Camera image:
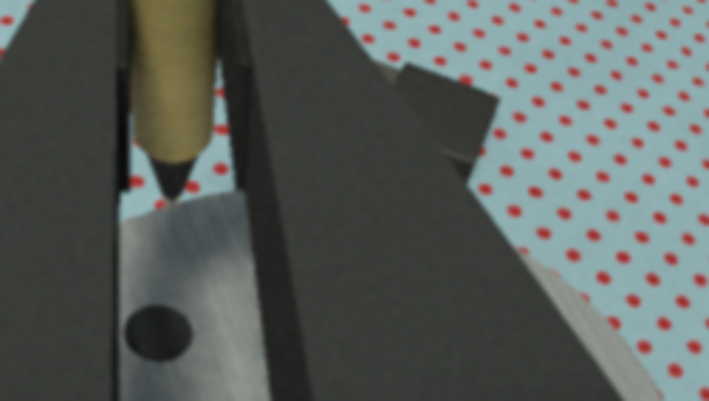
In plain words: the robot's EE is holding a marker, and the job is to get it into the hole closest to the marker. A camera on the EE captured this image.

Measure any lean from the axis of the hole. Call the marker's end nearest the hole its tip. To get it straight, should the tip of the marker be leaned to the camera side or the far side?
Lean it 6° to the camera side.
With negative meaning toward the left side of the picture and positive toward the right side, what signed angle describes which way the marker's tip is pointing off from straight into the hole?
+3°
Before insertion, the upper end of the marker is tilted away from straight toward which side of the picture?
Left
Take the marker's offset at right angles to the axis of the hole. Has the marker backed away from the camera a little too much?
Yes
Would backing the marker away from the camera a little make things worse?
Yes
